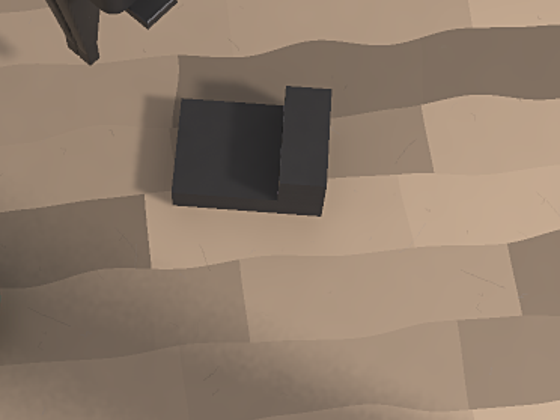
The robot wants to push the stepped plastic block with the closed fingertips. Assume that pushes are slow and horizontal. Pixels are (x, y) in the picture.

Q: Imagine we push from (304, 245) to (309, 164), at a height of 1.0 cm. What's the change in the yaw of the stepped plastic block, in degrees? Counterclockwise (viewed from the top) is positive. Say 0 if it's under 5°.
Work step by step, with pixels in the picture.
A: In the picture, it goes mostly up.
The center of mass is at (265, 153).
The push's line passes right of the center of mass.
Pushing up, right of the center of mass, turns it counterclockwise.
Answer: 32
